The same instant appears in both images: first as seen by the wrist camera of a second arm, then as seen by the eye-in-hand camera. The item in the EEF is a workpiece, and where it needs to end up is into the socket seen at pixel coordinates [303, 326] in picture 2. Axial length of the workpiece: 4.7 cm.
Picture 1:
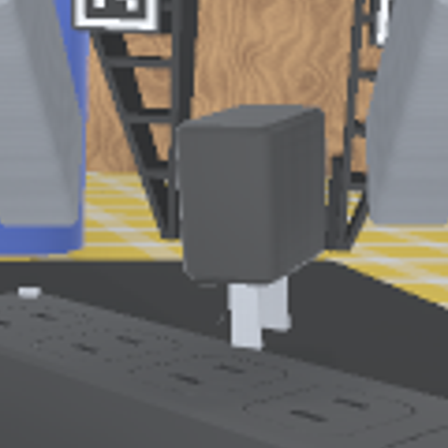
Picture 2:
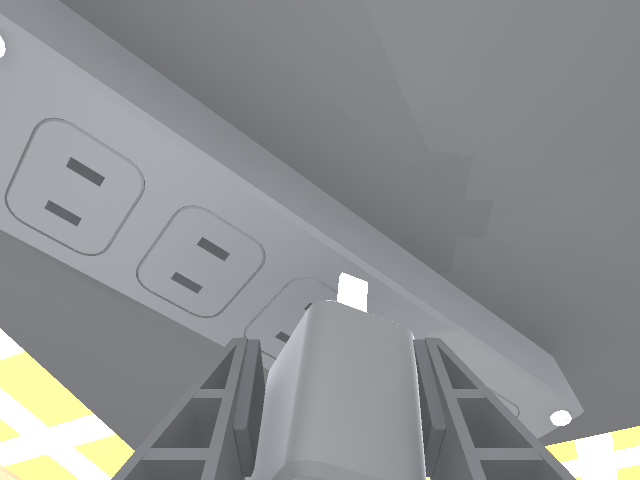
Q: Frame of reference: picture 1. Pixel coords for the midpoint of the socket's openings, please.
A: (208, 374)
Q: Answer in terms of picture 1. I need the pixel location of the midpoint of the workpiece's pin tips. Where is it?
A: (261, 337)
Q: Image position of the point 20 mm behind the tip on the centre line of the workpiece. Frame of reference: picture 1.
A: (257, 247)
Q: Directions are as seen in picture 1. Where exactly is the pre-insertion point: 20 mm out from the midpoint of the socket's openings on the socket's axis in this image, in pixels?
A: (213, 276)
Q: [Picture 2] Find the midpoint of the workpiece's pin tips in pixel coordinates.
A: (341, 295)
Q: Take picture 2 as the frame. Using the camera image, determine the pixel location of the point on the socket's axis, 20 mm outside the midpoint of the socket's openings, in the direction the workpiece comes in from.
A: (299, 389)
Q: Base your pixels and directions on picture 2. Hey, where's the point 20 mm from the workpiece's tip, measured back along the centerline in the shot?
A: (335, 368)
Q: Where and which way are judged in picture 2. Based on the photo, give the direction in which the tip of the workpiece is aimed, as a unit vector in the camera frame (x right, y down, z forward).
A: [0.10, -0.63, 0.77]
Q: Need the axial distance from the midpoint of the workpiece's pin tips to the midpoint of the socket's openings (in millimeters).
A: 5
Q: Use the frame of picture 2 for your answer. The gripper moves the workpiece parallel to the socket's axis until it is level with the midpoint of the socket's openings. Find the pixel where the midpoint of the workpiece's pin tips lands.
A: (341, 282)
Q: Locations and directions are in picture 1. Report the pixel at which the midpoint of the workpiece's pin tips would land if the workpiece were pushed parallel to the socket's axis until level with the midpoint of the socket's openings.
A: (260, 359)
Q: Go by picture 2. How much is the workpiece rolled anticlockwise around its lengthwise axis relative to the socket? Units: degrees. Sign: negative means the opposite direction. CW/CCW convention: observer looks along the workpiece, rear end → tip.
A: 15
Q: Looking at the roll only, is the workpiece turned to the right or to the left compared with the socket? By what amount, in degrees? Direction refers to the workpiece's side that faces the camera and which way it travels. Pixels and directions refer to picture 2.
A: 15 deg left
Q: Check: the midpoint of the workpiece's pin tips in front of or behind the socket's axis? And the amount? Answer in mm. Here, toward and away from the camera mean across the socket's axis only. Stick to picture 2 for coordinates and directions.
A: 15 mm in front
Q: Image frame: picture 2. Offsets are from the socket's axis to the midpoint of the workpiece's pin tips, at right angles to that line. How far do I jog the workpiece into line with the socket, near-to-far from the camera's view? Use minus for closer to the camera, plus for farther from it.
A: +15 mm
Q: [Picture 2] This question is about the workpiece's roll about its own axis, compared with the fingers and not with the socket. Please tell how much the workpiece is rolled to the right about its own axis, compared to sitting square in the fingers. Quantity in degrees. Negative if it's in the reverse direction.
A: 23
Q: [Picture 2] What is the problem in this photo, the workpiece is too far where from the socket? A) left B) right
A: B
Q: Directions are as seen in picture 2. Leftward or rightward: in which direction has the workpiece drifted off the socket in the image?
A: Rightward
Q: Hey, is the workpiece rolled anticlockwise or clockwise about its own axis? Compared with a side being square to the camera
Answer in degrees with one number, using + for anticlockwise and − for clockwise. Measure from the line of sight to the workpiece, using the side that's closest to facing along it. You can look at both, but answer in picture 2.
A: -22
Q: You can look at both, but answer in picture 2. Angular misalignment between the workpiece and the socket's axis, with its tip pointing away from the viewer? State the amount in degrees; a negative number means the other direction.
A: -7
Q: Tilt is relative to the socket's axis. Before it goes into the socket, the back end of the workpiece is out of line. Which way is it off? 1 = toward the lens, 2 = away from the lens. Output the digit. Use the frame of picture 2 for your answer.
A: 2
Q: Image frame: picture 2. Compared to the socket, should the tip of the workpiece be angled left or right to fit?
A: Left.
